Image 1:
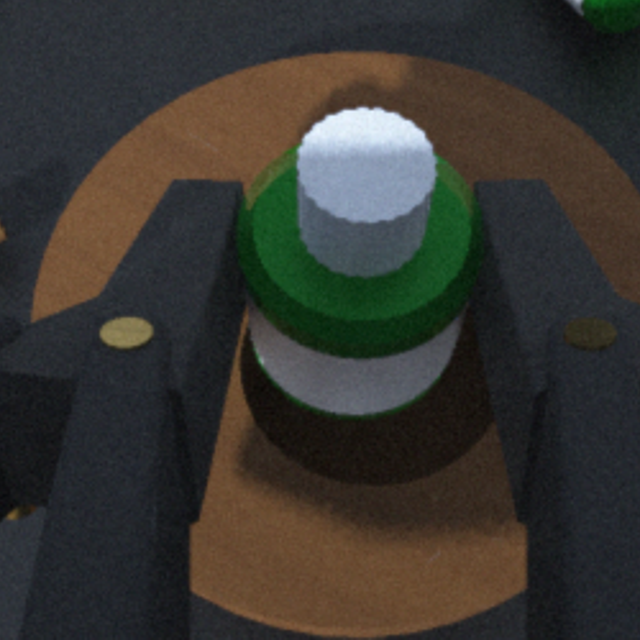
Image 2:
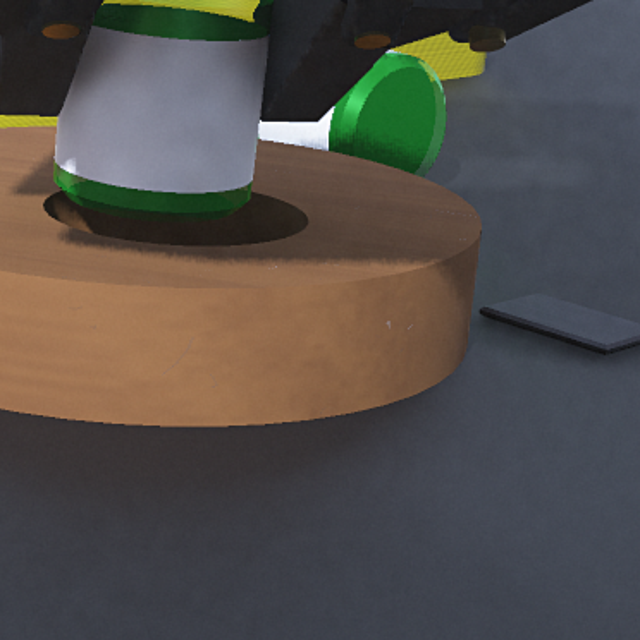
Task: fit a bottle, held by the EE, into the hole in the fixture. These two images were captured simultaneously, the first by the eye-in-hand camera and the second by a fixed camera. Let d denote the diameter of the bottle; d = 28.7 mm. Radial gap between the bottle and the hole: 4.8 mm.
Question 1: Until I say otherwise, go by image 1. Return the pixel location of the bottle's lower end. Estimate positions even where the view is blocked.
[353, 331]
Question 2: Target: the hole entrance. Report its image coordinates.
[374, 359]
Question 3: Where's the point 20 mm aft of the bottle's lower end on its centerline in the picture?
[358, 269]
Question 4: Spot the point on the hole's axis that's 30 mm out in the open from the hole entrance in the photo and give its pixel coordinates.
[378, 260]
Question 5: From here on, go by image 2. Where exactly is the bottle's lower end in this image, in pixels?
[150, 199]
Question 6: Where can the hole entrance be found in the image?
[176, 211]
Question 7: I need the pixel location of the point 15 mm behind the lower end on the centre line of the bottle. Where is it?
[160, 97]
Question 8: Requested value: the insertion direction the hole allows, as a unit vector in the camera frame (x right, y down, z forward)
[-0.06, 0.93, 0.36]
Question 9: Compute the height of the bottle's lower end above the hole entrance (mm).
1
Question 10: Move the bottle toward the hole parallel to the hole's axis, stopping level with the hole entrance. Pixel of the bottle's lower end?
[150, 203]
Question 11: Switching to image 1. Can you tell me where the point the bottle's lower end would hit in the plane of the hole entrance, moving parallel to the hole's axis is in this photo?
[353, 333]
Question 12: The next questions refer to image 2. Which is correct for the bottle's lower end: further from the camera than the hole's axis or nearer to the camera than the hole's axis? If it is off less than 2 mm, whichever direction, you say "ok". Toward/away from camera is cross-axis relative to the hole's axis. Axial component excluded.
Further
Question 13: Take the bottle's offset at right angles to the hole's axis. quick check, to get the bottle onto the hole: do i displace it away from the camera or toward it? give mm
toward the camera, 4 mm
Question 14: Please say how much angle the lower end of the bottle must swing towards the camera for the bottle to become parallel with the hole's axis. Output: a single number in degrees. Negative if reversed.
1
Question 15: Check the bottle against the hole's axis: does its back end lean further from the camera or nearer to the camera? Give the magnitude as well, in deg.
1 degree nearer
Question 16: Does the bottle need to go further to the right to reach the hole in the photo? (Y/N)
Y
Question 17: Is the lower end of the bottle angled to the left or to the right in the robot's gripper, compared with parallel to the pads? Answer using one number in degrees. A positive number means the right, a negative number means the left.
-2
